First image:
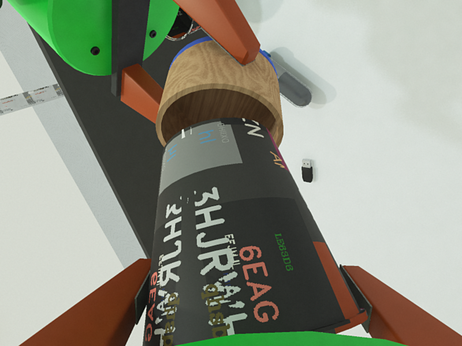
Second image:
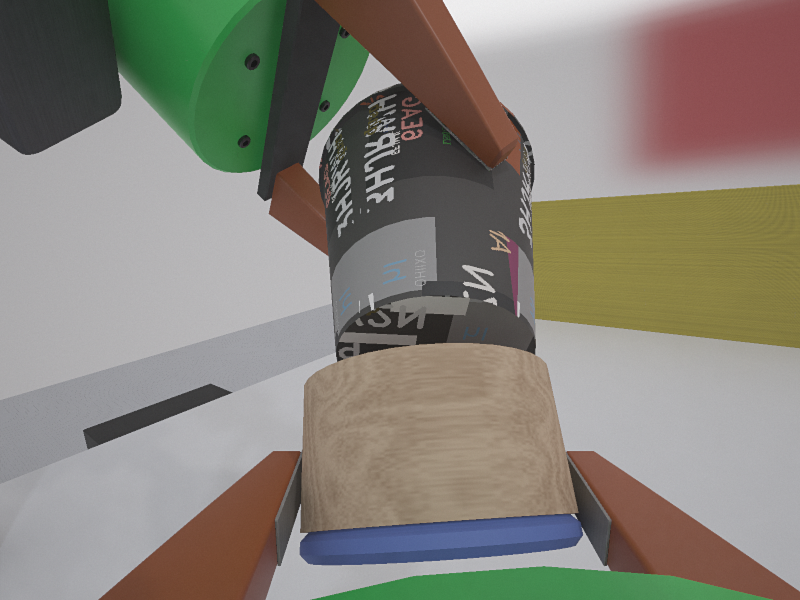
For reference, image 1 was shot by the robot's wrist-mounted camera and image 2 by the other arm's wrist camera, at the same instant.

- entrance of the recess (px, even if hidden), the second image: (425, 386)
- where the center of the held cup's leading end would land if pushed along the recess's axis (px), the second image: (437, 386)
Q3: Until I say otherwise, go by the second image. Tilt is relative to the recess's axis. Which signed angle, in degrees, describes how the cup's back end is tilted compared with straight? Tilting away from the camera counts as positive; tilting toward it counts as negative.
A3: +15°
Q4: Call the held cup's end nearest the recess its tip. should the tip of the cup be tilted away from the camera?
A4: yes
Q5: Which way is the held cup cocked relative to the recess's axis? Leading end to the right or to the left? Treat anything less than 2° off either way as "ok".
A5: left
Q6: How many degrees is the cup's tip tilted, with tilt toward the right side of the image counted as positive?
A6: -3°
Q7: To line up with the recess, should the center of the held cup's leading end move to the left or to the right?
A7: left
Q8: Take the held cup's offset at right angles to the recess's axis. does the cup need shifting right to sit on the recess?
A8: no
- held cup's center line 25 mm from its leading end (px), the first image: (227, 201)
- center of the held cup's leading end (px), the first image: (218, 152)
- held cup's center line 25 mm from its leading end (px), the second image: (431, 288)
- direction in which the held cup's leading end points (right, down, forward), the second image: [-0.01, 0.76, -0.65]
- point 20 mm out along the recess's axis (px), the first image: (217, 170)
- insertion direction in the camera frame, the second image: [0.06, 0.89, -0.44]
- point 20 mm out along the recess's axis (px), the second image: (418, 314)
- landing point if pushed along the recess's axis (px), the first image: (219, 140)
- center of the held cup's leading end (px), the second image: (435, 360)
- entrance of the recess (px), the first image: (219, 136)
